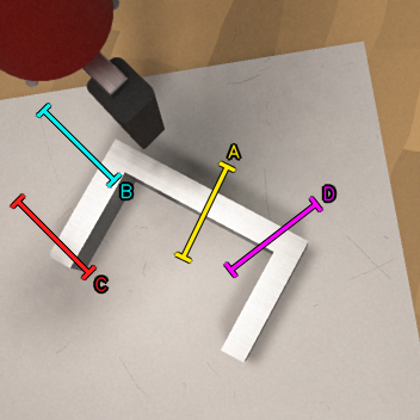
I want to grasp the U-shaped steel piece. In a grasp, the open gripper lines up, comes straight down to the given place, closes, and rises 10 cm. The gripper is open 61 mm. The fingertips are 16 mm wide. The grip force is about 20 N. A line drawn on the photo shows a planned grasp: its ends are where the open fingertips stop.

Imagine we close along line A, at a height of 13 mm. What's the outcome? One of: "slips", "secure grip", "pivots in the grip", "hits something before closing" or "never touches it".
secure grip
